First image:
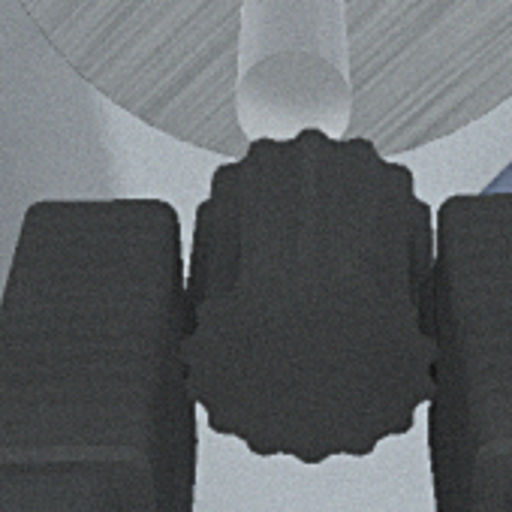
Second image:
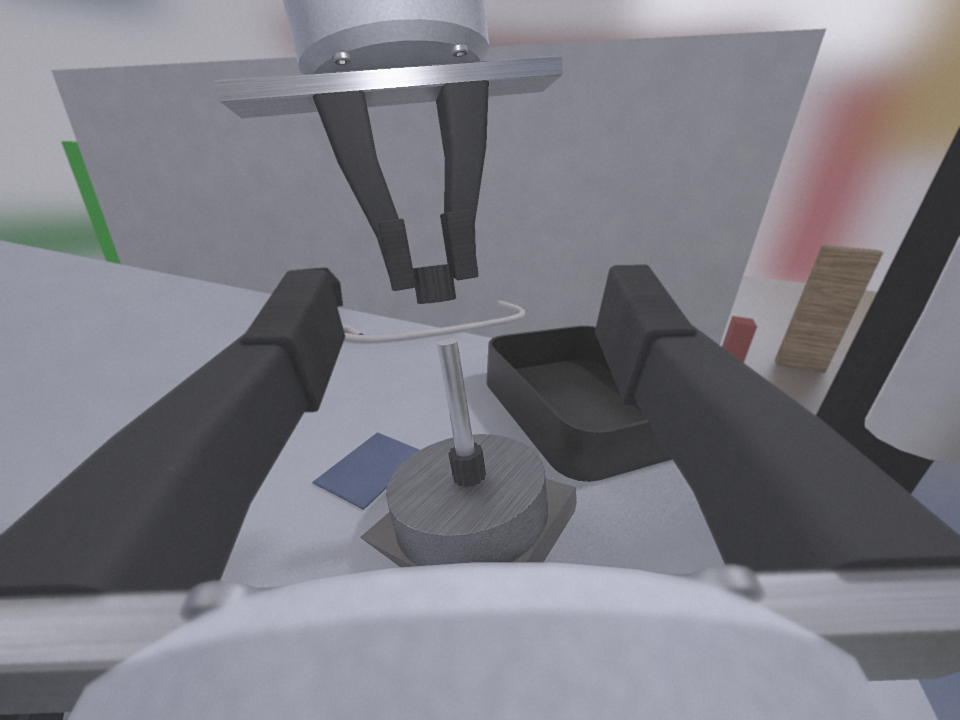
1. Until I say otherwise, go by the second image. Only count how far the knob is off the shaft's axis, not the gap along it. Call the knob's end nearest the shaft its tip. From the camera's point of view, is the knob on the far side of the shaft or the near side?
The far side

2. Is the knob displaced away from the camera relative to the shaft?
Yes

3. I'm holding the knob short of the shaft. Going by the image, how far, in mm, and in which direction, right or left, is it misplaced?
1.3 mm, left

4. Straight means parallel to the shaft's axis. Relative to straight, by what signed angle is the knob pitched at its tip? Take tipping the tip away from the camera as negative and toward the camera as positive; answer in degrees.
+7°

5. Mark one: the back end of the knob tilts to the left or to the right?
right
